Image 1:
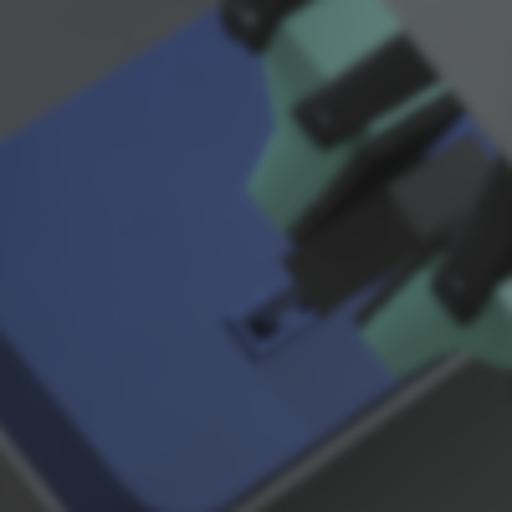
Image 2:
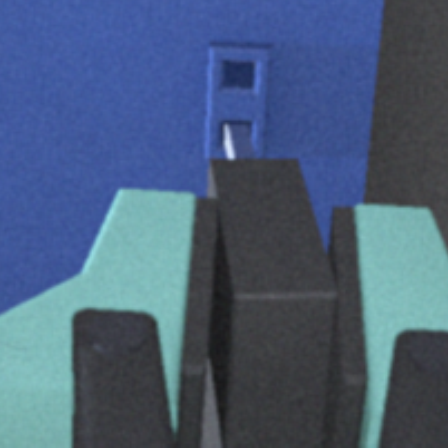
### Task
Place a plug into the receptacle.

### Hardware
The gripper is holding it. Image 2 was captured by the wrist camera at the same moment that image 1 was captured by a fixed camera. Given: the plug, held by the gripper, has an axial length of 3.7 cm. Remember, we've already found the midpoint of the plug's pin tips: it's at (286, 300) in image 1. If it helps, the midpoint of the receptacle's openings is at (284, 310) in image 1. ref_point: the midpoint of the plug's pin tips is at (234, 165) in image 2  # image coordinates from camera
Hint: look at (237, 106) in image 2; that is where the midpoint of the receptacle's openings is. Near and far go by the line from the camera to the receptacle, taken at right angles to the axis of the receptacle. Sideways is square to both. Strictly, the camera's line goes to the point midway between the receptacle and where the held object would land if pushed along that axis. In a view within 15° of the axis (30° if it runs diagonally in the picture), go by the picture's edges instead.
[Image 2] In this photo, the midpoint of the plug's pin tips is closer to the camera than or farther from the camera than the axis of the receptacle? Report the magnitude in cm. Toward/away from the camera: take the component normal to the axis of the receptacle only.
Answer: 0.4 cm farther

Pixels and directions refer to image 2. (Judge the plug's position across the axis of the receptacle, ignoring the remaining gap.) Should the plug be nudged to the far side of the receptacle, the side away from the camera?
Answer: No

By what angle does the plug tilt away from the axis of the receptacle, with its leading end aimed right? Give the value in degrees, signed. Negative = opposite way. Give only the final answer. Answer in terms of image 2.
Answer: -8

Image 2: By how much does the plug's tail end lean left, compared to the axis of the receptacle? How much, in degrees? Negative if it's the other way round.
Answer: -8

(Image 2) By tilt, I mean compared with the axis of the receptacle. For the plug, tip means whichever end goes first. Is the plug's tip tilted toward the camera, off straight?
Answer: No.

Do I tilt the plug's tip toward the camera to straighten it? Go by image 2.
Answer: Yes.

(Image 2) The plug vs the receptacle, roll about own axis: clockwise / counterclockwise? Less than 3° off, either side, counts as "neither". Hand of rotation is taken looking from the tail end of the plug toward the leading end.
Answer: neither

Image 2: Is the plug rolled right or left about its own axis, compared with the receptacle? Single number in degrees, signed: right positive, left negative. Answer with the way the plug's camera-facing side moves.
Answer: 1
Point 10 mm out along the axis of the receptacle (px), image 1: (315, 276)
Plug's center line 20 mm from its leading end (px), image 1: (373, 241)
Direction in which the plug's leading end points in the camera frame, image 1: [-0.44, 0.36, 0.82]
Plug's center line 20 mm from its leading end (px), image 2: (256, 268)
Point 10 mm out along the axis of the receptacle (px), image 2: (235, 156)
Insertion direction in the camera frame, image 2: [0.01, -0.42, 0.91]
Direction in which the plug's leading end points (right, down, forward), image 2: [-0.13, -0.34, 0.93]
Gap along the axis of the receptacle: 0.7 cm
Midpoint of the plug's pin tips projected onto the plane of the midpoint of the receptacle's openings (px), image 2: (236, 132)
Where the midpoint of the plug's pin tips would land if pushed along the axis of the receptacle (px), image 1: (265, 323)

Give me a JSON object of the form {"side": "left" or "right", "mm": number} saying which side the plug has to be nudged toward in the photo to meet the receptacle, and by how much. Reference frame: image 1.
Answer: {"side": "right", "mm": 1}

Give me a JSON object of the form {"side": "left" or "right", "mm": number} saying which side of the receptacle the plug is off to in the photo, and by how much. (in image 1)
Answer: {"side": "left", "mm": 1}
